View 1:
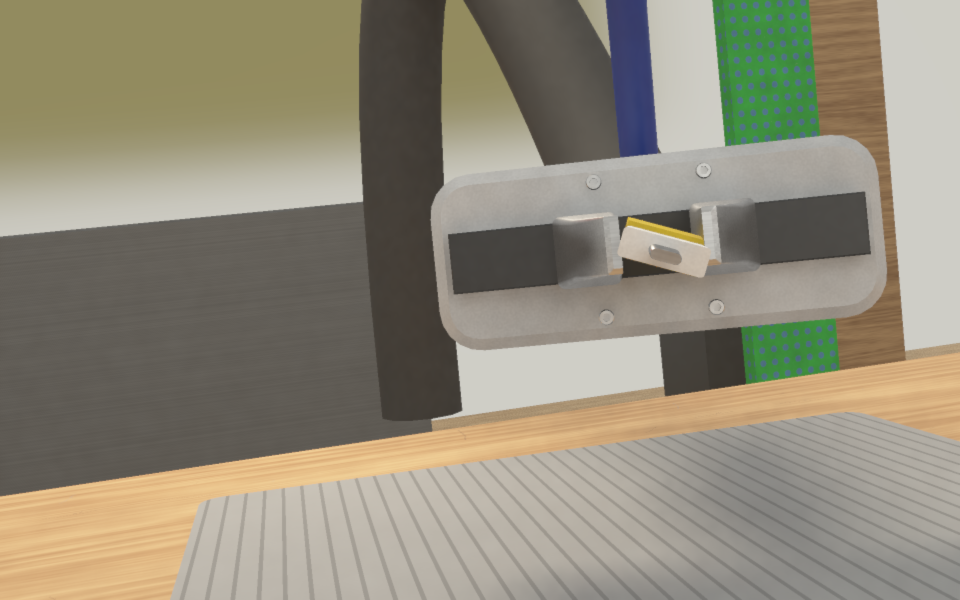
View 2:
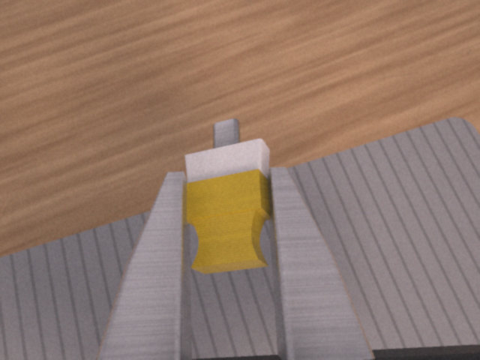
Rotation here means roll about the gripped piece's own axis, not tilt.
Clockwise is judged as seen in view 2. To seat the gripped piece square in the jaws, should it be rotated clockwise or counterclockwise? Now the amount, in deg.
clockwise, 21°
